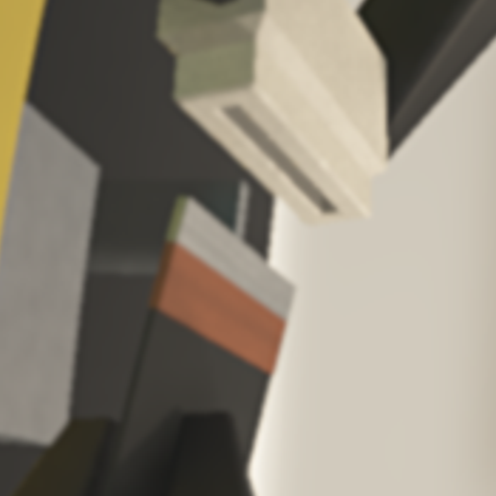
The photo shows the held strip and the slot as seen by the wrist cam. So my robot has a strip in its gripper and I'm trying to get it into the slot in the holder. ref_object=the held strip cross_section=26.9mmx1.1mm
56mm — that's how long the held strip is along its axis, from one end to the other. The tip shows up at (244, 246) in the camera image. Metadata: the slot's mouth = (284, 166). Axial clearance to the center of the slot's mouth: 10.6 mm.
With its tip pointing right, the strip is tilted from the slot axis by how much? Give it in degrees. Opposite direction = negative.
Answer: 14
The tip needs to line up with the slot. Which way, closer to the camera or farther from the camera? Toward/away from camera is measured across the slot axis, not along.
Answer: Farther
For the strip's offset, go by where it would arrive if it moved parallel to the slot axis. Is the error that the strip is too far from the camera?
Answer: No
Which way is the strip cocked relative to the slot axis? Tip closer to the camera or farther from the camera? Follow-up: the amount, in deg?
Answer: Closer, 6 degrees
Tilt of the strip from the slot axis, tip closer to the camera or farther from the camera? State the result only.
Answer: Closer
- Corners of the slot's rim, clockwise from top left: (217, 110), (238, 106), (338, 212), (321, 215)
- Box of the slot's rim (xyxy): [217, 106, 338, 215]
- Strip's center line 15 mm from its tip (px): (205, 395)
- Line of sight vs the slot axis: 65 degrees
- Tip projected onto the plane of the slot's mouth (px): (246, 149)
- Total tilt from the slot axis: 15 degrees
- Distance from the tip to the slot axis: 5.6 mm
